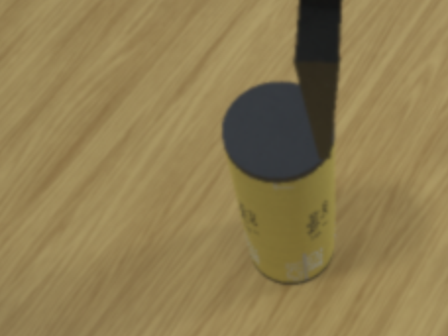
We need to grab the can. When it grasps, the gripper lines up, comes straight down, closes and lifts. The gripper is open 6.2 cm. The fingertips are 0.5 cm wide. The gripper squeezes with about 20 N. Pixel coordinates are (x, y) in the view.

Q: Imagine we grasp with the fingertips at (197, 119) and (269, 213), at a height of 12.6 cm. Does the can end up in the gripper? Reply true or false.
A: false
